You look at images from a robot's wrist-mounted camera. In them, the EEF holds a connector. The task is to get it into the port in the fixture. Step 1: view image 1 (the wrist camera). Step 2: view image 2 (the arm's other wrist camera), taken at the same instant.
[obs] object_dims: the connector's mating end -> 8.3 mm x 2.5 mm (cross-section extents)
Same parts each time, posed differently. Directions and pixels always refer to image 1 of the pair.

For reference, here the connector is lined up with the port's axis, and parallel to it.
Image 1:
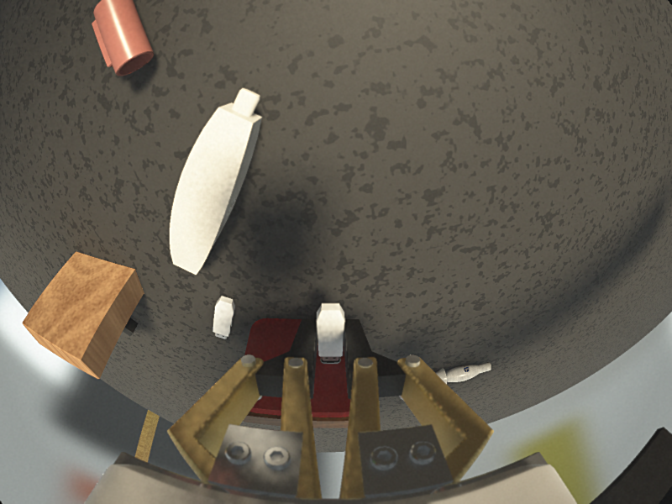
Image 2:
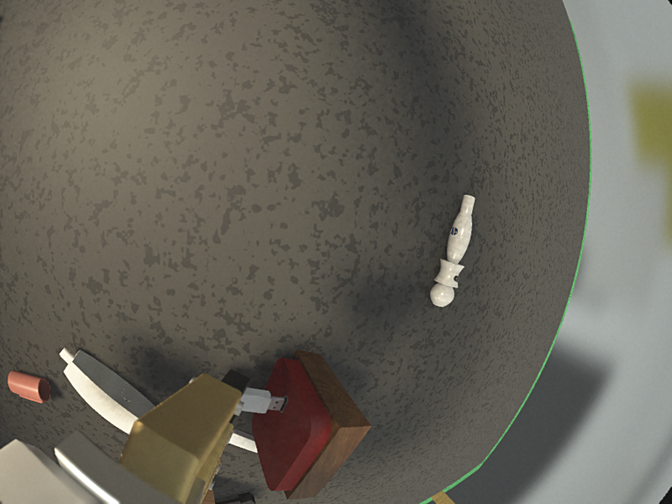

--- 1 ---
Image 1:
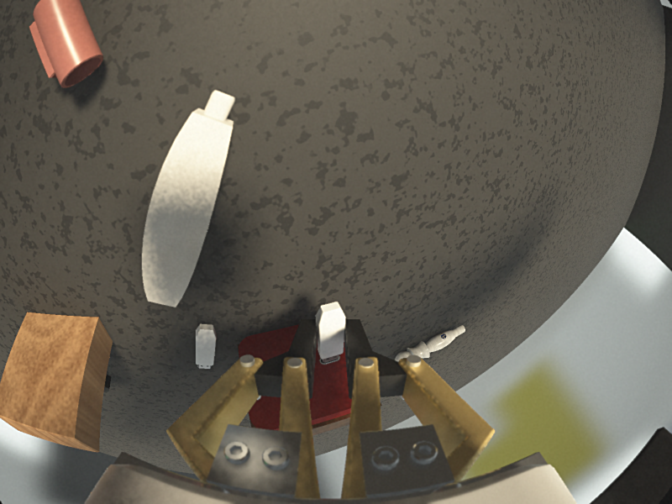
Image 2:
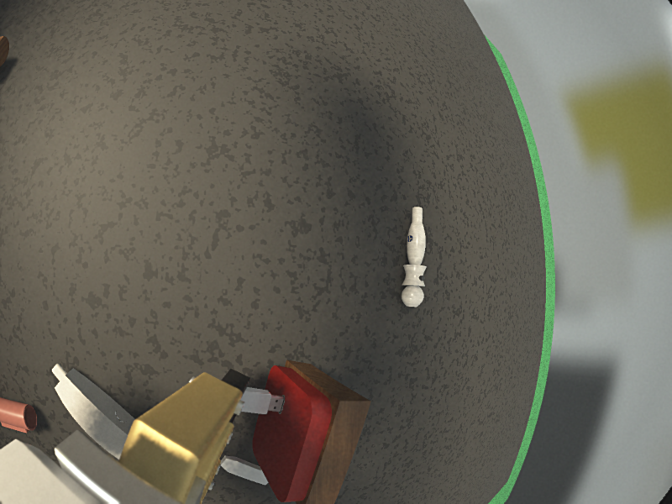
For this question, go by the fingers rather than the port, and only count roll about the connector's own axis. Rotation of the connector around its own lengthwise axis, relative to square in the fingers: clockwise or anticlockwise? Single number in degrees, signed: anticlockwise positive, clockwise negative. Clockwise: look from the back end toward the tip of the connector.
19

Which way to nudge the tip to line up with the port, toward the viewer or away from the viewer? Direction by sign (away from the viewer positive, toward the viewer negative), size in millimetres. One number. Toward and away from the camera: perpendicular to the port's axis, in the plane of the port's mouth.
0.1

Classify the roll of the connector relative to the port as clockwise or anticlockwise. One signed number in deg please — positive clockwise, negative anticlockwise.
0

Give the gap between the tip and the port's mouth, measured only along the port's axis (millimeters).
0.2

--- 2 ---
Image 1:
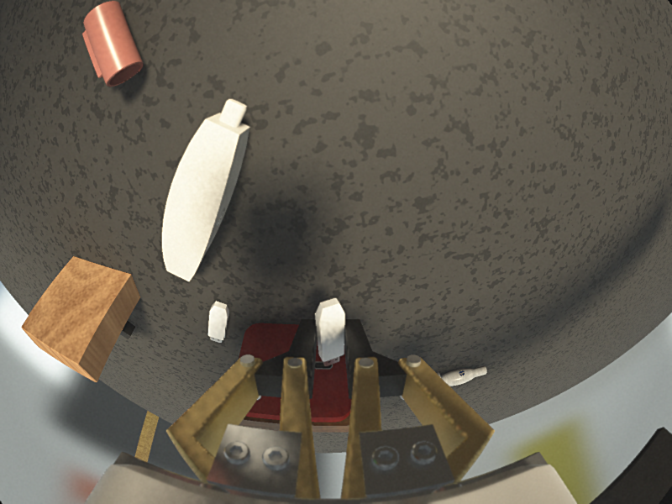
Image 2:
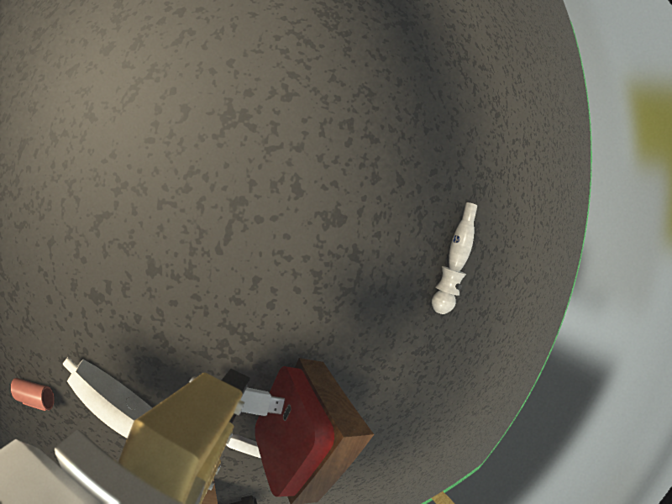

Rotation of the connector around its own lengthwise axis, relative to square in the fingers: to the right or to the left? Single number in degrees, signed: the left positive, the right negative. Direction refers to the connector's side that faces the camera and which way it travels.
-24

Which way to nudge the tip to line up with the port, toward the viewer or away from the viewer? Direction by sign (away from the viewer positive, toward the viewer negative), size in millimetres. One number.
0.5

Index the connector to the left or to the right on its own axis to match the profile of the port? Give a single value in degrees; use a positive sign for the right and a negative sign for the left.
-24

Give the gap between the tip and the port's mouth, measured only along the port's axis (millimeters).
4.1

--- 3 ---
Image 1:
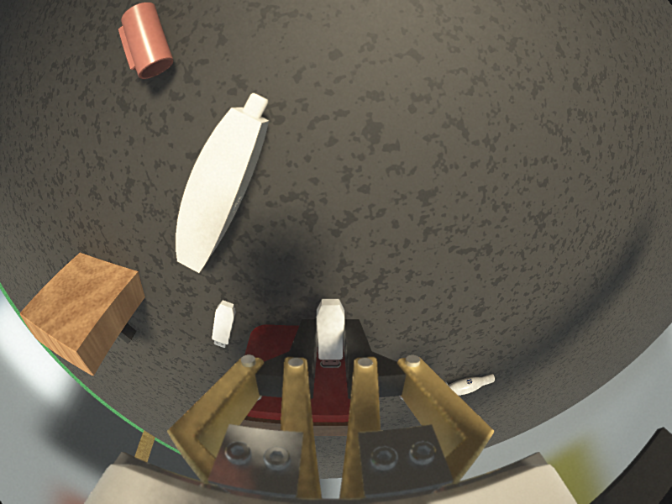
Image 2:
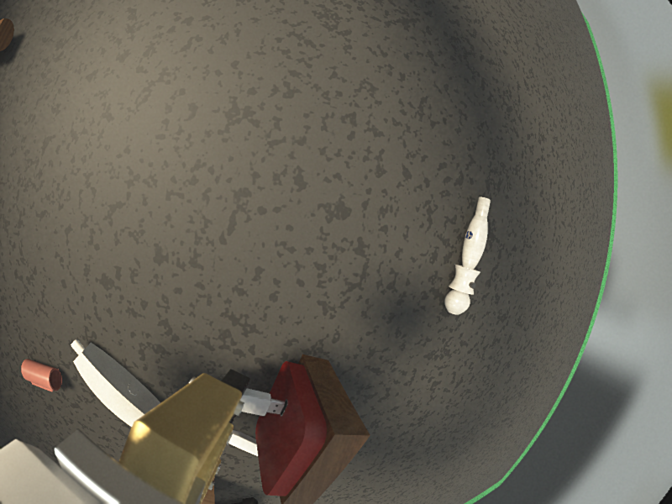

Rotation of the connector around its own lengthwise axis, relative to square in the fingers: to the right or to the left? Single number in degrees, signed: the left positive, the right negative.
0

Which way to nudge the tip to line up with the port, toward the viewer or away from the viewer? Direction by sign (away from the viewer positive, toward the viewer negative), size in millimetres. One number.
0.2

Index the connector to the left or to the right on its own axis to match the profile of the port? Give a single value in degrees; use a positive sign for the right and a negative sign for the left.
0

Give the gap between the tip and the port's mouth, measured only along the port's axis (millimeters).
0.9

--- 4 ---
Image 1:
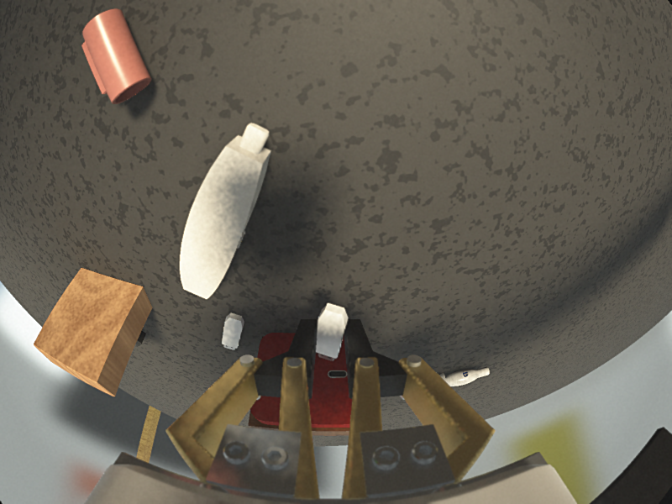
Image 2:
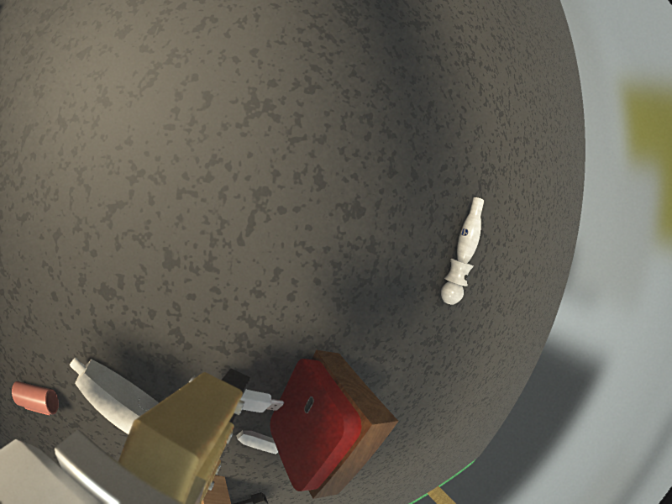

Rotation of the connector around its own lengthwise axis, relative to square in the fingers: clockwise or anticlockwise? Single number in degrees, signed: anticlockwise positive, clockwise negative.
-18

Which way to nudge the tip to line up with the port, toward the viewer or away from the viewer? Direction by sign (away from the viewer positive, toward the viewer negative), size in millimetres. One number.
-4.4

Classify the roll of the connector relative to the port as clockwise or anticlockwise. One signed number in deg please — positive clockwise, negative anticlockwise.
18

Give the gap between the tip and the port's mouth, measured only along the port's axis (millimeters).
11.8
